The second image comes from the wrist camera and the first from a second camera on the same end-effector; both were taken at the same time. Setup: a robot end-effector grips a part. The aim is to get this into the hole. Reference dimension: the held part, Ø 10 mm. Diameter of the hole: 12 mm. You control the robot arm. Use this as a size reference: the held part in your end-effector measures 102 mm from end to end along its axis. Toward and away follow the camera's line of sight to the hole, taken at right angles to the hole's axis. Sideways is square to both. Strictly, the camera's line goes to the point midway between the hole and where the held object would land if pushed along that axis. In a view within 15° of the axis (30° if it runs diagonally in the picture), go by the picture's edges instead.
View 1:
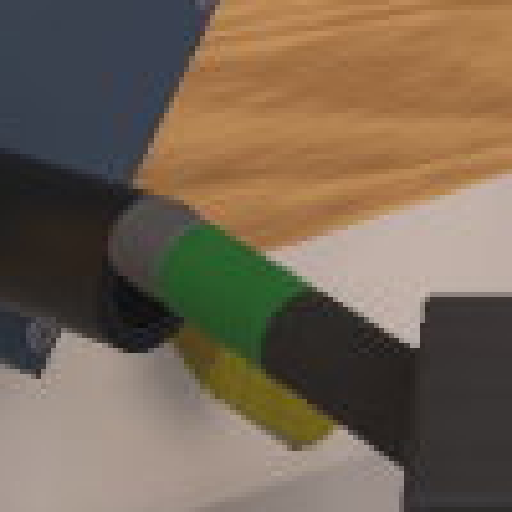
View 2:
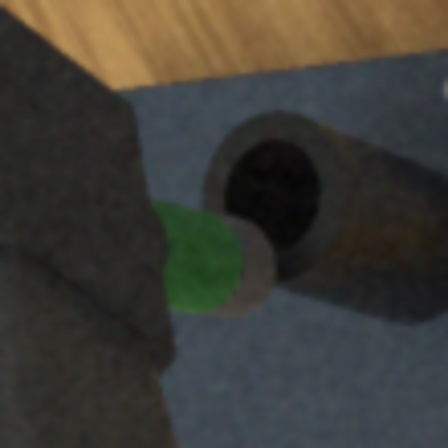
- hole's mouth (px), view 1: (153,276)
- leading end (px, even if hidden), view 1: (141,233)
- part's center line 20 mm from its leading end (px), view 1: (250,304)
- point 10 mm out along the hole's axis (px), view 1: (218,298)
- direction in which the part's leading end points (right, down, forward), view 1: [-0.70, -0.27, 0.66]
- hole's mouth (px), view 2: (271,195)
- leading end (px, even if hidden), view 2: (234,268)
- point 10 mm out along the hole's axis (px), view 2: (219,177)
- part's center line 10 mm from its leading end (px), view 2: (196,261)
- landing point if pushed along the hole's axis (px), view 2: (246,272)
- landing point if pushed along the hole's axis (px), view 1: (126,228)
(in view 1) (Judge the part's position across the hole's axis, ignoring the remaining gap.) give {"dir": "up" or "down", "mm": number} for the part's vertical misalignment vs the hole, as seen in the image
{"dir": "up", "mm": 4.1}
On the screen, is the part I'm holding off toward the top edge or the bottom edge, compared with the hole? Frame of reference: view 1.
top
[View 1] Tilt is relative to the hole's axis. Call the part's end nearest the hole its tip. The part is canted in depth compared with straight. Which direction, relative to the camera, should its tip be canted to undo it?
Toward the camera
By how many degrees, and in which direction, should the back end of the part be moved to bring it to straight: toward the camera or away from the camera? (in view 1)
7°, away from the camera
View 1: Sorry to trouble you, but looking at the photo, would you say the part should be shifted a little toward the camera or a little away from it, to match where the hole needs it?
away
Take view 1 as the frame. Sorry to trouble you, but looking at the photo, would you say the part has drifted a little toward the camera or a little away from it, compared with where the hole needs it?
toward
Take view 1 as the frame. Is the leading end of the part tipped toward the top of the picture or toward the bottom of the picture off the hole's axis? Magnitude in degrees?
10° up
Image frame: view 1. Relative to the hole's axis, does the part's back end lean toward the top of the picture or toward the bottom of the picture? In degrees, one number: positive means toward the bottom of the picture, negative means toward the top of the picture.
10
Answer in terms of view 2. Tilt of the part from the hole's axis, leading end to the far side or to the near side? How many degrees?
12° to the far side
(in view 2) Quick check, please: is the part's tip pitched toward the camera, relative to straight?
No
